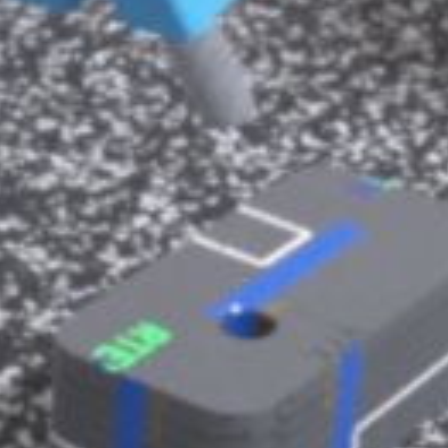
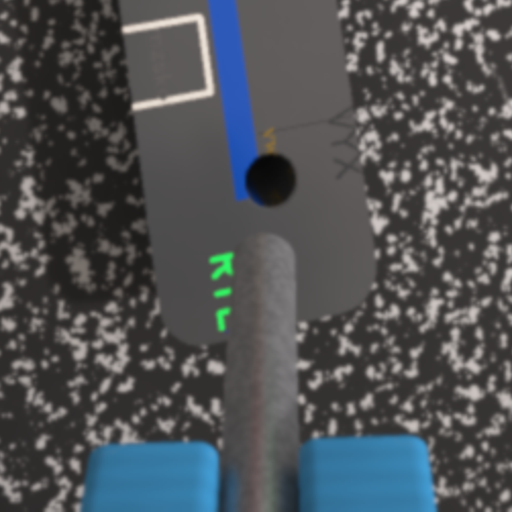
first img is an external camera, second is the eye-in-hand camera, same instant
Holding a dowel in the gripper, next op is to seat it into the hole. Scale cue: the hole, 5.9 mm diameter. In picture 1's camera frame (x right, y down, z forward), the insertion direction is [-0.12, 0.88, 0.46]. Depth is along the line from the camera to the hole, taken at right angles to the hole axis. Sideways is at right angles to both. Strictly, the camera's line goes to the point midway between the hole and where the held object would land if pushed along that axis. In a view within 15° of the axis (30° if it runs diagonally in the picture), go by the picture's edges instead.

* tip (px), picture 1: [229, 115]
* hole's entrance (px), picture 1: [246, 322]
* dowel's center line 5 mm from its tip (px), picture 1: [212, 78]
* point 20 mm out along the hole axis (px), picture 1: [261, 146]
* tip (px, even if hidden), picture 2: [263, 252]
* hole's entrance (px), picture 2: [270, 180]
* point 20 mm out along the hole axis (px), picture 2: [302, 238]
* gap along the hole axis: 22.0 mm
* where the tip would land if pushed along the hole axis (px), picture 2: [235, 186]
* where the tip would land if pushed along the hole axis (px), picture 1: [214, 308]
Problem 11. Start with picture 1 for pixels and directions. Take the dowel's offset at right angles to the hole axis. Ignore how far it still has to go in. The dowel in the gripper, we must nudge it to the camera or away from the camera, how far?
To the camera, 2.3 mm.
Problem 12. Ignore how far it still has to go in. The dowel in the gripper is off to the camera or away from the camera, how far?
Away from the camera, 2.3 mm.
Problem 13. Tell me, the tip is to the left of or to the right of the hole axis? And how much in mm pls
left, 3.3 mm
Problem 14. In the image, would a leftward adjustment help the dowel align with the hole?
No
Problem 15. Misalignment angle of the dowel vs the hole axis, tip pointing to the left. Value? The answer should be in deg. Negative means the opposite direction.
-23
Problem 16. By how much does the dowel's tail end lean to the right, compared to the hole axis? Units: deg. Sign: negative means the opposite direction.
-23
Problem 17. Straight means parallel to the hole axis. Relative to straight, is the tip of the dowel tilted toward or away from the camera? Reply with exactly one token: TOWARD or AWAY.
AWAY
